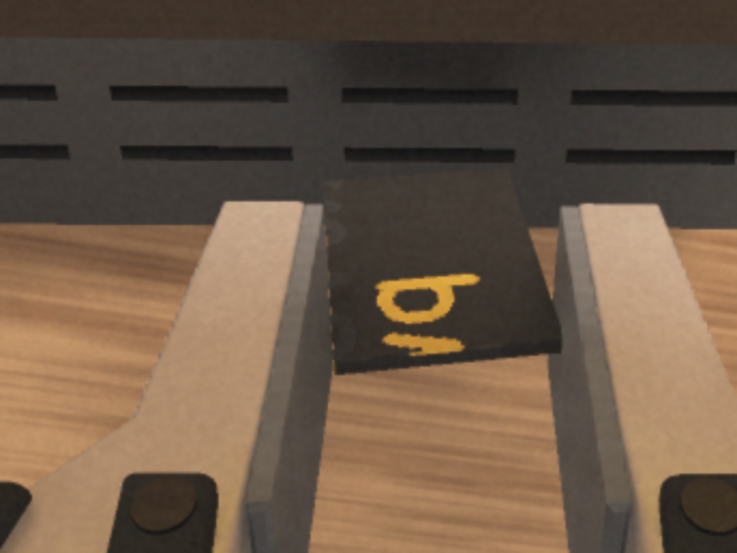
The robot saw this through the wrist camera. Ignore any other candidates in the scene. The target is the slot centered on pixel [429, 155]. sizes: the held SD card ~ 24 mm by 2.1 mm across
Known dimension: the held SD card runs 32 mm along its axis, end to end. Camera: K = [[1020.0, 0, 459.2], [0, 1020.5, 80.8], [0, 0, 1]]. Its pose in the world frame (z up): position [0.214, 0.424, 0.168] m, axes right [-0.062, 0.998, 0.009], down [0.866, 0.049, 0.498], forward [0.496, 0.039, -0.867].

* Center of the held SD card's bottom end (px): (416, 180)
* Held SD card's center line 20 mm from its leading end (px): (436, 281)
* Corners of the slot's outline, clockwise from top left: (344, 147), (515, 148), (514, 162), (344, 161)
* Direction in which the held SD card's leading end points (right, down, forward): [-0.15, -0.49, 0.86]
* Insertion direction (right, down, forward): [-0.01, -0.50, 0.87]
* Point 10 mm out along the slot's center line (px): (428, 196)
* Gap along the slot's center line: 12 mm
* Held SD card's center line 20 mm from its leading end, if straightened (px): (411, 283)
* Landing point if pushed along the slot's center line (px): (418, 129)

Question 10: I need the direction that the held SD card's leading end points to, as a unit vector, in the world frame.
[0.01, -0.14, -0.99]

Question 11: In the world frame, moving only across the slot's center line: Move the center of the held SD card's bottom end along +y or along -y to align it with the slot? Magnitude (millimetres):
2 mm +y

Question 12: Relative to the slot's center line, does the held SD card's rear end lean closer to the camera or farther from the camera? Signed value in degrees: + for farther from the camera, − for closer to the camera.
-1

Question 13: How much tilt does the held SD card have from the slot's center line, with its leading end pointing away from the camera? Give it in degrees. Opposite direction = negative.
1

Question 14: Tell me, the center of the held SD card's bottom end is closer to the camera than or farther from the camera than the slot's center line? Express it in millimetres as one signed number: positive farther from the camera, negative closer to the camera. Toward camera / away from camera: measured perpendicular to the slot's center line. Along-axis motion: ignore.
-4

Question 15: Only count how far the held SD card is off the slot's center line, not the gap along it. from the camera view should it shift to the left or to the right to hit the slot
to the right

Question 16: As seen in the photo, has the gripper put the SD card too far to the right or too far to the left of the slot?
It has put it too far to the left.

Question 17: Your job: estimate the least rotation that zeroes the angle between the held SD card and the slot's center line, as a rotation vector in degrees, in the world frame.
[8, 1, 0]

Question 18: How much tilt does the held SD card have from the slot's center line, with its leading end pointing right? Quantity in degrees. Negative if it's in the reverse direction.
-8

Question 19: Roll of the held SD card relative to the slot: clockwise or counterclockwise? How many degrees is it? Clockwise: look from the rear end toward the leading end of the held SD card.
0°

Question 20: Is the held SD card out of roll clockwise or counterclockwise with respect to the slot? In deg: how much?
0°
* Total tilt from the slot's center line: 8°
